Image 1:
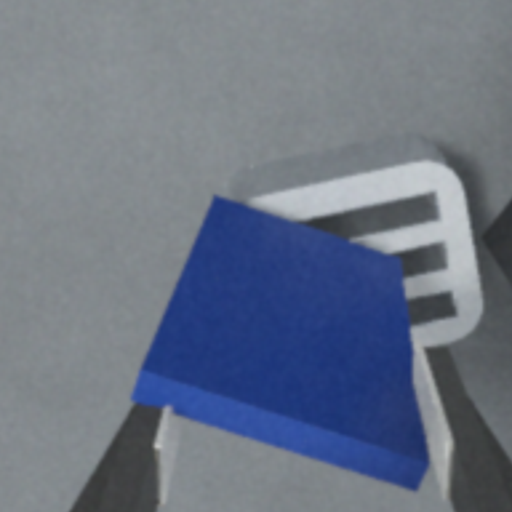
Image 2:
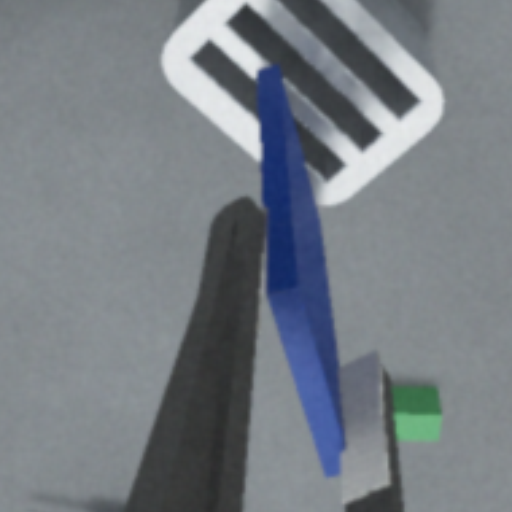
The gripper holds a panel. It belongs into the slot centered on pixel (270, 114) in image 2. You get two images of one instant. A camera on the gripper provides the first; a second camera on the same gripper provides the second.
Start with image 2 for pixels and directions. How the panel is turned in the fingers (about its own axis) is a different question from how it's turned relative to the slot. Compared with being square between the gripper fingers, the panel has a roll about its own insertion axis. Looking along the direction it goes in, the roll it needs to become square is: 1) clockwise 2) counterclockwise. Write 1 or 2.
2
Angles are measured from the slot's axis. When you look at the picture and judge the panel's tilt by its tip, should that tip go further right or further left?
The tip should go further right.
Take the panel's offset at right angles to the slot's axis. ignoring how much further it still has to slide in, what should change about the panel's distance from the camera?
make it closer
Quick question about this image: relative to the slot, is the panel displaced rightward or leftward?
It's displaced rightward.
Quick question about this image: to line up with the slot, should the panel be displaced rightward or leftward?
It should be displaced leftward.
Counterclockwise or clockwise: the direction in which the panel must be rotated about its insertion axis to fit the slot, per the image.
counterclockwise
